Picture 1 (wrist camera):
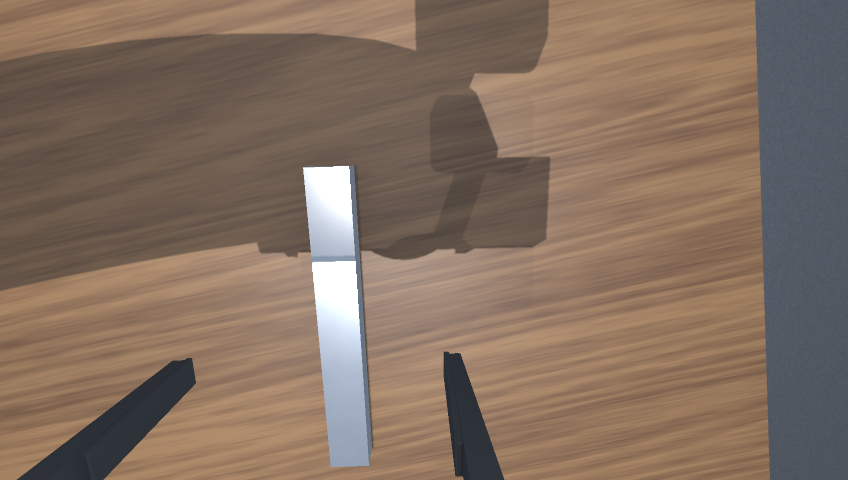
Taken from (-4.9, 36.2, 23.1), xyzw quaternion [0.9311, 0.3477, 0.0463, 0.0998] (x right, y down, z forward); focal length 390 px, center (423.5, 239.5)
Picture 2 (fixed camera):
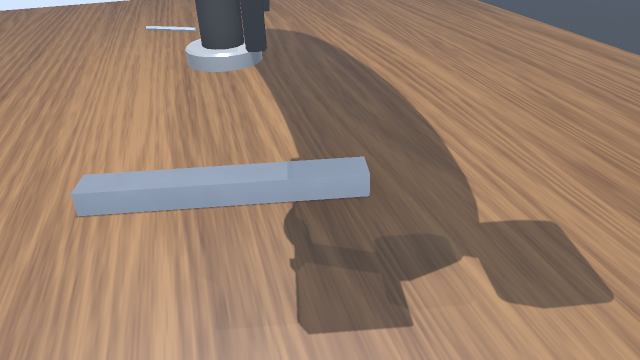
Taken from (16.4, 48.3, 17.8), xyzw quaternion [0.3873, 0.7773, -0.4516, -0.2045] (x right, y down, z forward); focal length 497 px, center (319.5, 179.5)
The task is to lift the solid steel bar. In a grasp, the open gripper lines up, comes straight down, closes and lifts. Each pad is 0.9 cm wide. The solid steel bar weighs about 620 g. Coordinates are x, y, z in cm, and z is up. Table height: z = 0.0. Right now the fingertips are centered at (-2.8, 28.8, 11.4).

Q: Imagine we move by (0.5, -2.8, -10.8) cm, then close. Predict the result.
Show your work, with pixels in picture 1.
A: Open fingertips: (273, 310) and (407, 306)
Their height above the table: 0.6 cm
Way in: clear.
The fingers overlap it by 1.1 cm from their tips.
Width at the pads: 2.4 cm
Once gripped, the pads press on it head-on.
Weight: about 620 g
Center of mass: (341, 324), 0.9 cm horizontally from the middle of where it's gripped
The pads can hold that.
Answer: It's held firmly, and lifts cleanly.
